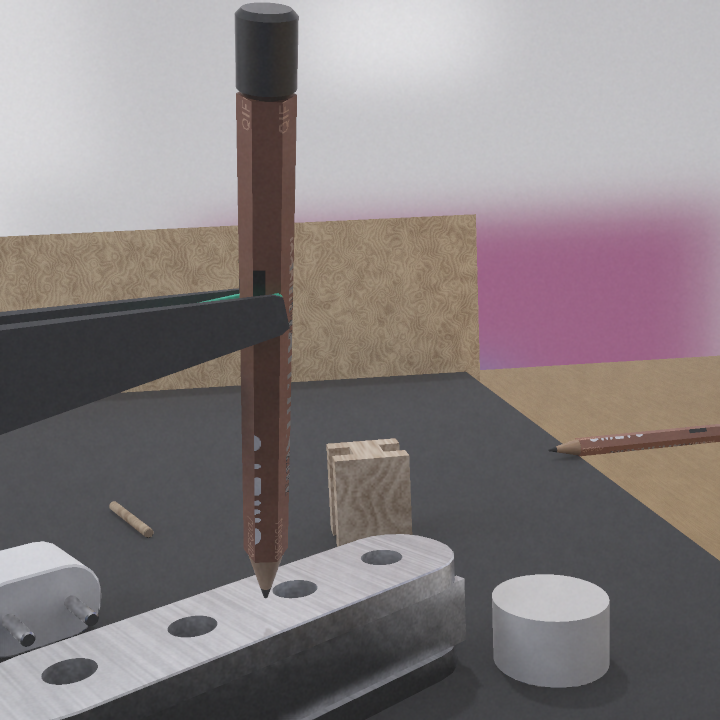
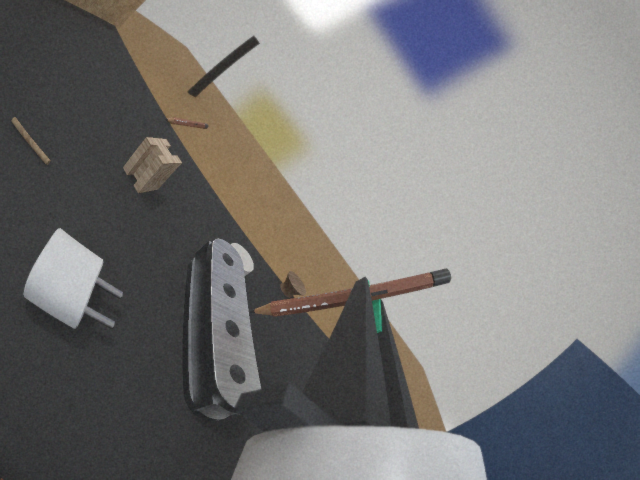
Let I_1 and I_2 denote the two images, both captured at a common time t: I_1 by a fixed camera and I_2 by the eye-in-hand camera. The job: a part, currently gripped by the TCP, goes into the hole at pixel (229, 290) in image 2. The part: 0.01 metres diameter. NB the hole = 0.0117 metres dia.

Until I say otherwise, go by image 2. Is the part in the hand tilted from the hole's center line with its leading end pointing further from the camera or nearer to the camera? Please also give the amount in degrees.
nearer, 8°
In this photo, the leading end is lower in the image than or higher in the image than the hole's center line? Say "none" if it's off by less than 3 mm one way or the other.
lower
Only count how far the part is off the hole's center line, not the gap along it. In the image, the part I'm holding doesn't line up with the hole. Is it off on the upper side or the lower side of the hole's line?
lower
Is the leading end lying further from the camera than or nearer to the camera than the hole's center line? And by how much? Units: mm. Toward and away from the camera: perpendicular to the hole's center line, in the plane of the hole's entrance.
nearer, 3.9 mm
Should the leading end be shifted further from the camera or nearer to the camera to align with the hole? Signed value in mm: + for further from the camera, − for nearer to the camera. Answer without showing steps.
3.9
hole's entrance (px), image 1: (294, 588)
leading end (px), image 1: (265, 596)
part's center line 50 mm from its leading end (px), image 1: (266, 429)
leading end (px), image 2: (249, 311)
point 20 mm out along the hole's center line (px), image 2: (249, 275)
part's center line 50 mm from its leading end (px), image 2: (324, 301)
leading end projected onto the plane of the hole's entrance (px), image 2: (243, 316)
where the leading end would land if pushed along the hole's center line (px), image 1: (267, 622)
